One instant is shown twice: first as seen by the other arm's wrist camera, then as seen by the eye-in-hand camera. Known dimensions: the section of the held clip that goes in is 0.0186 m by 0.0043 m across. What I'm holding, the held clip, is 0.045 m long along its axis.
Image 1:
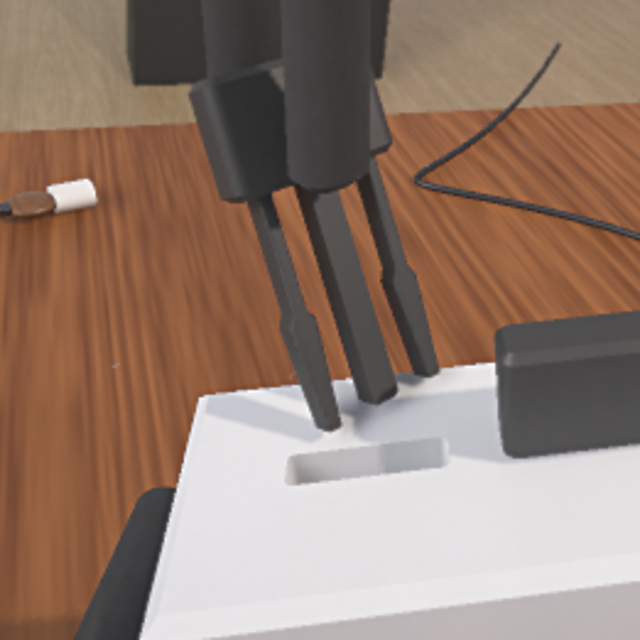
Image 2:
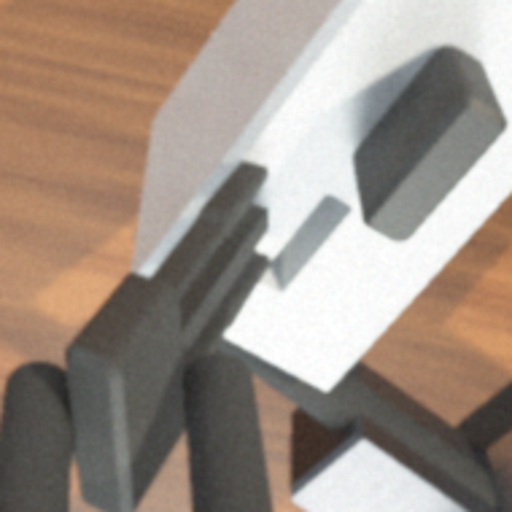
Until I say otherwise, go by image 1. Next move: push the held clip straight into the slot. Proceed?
No. Swing the held clip's rear end 10 deg to the right and 21 deg toward the viewer, pivoting on its tip. Twist it 34 deg clockwise, as seen from its rear end. Move the held clip 2.3 mm to the left and 8.9 mm toward the viewer. Then guide it straight in.
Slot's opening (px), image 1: (367, 460)
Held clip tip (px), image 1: (379, 399)
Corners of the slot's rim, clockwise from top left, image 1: (287, 455), (447, 436), (450, 466), (283, 486)
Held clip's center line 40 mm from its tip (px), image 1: (288, 97)
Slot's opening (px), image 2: (303, 245)
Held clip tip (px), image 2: (256, 213)
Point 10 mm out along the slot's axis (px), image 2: (307, 293)
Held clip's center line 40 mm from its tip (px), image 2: (116, 409)
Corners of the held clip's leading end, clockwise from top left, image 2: (241, 159), (269, 166), (271, 265), (244, 257)
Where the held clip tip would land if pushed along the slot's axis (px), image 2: (256, 208)
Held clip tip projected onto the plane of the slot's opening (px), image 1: (380, 406)
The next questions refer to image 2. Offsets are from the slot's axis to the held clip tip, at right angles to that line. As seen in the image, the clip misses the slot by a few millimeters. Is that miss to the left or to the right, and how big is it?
To the left, 6.5 mm
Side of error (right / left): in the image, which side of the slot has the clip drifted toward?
Left
